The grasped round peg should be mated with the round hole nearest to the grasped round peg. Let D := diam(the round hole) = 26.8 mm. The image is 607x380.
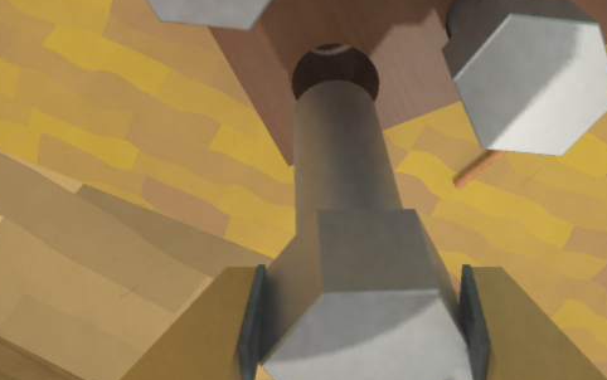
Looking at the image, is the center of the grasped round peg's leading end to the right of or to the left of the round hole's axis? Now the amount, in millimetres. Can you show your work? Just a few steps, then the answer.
Tip at (334,116), round hole at (335,84)
Gap along the axis ≈ 11.8 mm
Pushed straight in, it lands at (336,97)
Its miss has a component of 2.5 px right
Scale that way ≈ 3.26 px/mm
Offset = 2.5 / 3.26 = 0.8 mm
So: Right, 0.8 mm

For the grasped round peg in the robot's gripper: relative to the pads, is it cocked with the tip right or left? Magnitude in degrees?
Left, 7 degrees

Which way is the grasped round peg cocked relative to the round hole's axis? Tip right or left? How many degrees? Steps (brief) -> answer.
Tip at (334,116)
50 mm back along its center line: (354,250)
If it were straight, that would be at (322,235)
The difference has a component of 33.8 px right
At about 4.89 px/mm, that's 33.8 / 4.89 = 6.9 mm
Its rear end leans asin(6.9 / 50) = 8° that way, so its tip points left
So: Left, 8 degrees

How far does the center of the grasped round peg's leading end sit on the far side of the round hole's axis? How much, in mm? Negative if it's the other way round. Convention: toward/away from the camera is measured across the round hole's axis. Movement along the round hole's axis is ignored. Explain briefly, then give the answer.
Tip at (334,116), round hole at (335,84)
Gap along the axis ≈ 11.8 mm
Pushed straight in, it lands at (336,97)
Its miss has a component of 13.2 px to the far side
Scale that way ≈ 2.93 px/mm
Offset = 13.2 / 2.93 = 4.5 mm
So: 4.5

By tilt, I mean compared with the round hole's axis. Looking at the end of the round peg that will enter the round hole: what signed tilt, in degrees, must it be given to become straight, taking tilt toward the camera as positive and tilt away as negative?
-4°

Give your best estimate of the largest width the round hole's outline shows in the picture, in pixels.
87 px

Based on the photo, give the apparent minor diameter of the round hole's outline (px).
79 px

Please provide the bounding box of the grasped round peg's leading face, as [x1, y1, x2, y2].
[293, 80, 375, 149]

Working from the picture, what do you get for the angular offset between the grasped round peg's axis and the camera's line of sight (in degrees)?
34 degrees

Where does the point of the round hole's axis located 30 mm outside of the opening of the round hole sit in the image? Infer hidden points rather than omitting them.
(329,134)
